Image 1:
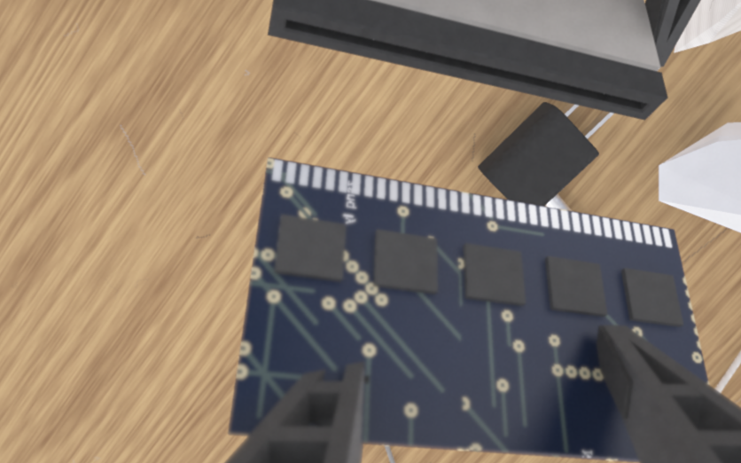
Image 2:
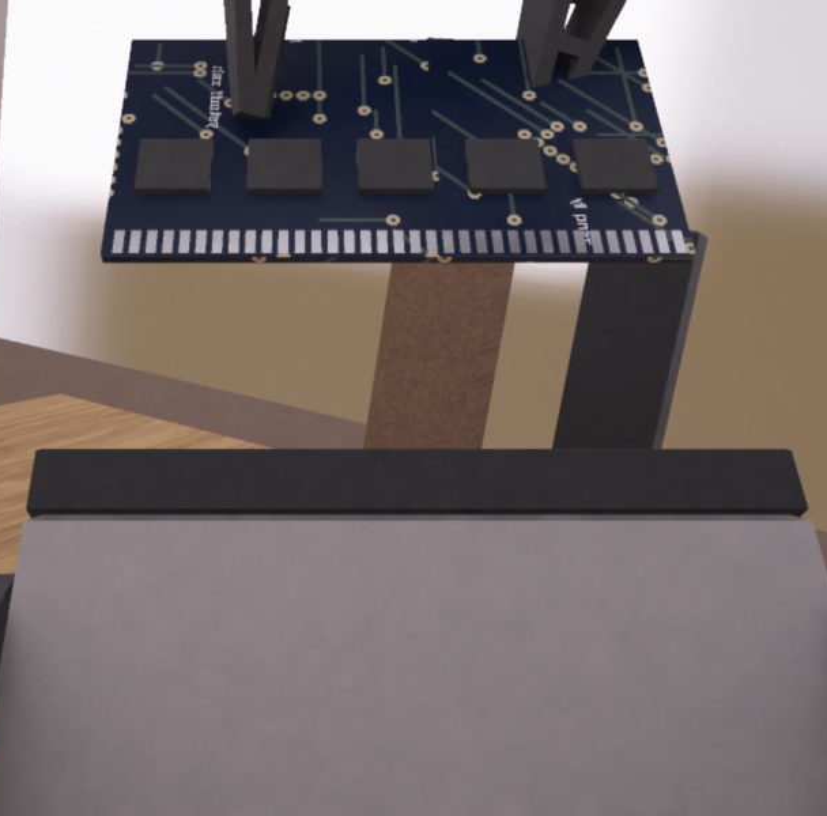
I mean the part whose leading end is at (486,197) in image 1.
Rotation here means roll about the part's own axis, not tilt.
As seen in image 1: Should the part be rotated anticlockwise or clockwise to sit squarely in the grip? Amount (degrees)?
Anticlockwise, 18.0°

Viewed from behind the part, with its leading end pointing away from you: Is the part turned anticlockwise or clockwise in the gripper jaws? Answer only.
Clockwise

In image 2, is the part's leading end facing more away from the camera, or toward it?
Toward

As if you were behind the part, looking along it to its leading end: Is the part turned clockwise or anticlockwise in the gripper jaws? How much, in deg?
Clockwise, 18.0°
